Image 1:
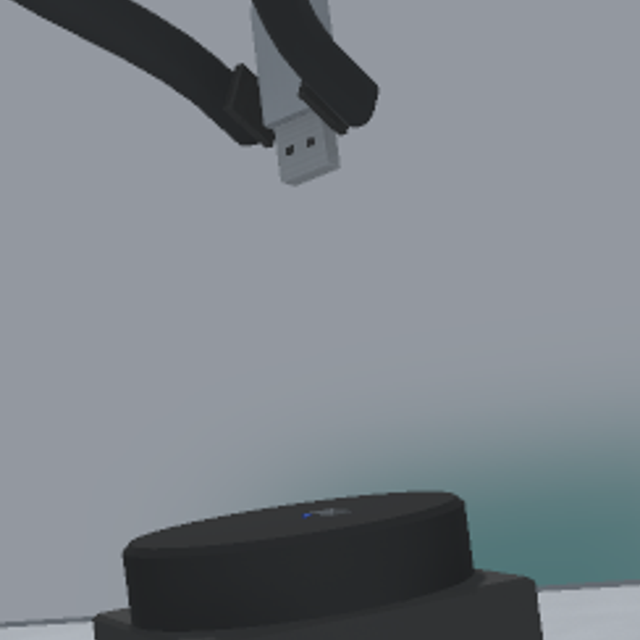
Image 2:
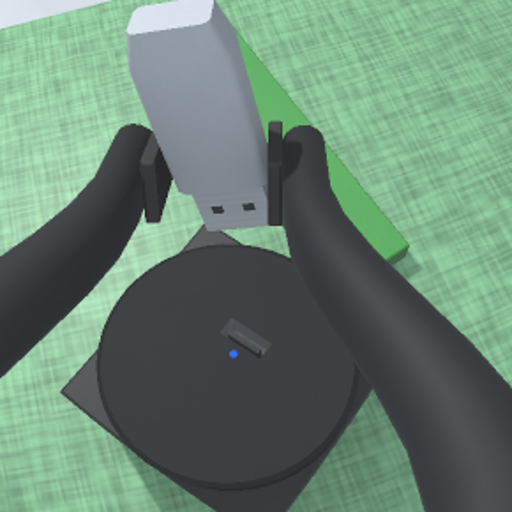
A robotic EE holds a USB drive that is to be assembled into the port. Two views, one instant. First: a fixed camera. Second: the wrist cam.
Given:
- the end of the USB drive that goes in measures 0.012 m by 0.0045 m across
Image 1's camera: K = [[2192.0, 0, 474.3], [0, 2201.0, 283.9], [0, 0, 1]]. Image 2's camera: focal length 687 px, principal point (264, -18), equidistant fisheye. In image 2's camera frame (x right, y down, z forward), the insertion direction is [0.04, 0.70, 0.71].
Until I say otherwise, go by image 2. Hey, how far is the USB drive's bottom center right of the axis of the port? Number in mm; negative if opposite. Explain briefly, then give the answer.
Bottom at (241, 219), port at (245, 338)
Gap along the axis ≈ 66.2 mm
Pushed straight in, it lands at (258, 323)
Its miss has a component of 15.2 px right
Scale that way ≈ 3.91 px/mm
Offset = 15.2 / 3.91 = 3.9 mm
Answer: +3.9
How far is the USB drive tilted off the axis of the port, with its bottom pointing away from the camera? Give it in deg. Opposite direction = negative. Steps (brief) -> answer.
Bottom at (241, 219)
30 mm back along its center line: (195, 89)
If it were straight, that would be at (228, 128)
The difference has a component of 49.8 px away from the camera
At about 5.78 px/mm, that's 49.8 / 5.78 = 8.6 mm
Its top leans asin(8.6 / 30) = 17° that way, so its bottom points towards the camera
Answer: -17
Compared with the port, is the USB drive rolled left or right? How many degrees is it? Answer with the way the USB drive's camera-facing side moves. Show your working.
Across its bottom, its midline runs from (208, 222) to (275, 216)
Matched to the port, that would run from (216, 207) to (269, 231)
So it's rolled about 34° right
Answer: right, 34°
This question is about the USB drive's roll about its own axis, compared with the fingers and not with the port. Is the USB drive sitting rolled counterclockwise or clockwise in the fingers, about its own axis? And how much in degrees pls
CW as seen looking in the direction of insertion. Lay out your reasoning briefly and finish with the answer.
Across its bottom, its midline runs from (208, 222) to (275, 216)
Square in the fingers, that would run from (208, 223) to (275, 215)
So it's rolled about 1° clockwise
Answer: clockwise, 1°
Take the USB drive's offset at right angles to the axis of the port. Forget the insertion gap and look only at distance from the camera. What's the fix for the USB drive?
Move it toward the camera.
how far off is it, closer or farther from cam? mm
farther, 3.3 mm
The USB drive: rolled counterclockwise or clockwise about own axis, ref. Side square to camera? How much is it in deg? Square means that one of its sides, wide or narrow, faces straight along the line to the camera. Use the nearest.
clockwise, 19°
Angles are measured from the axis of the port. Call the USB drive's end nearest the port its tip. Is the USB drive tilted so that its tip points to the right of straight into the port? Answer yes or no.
yes
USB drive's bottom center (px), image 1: (310, 175)
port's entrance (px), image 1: (331, 511)
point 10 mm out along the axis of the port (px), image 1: (324, 461)
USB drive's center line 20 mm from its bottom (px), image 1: (298, 83)
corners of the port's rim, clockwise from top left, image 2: (231, 317), (271, 343), (260, 359), (220, 332)
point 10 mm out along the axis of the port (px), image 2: (243, 328)
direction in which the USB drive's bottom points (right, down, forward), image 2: [0.21, 0.85, 0.49]
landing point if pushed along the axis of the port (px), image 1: (356, 507)
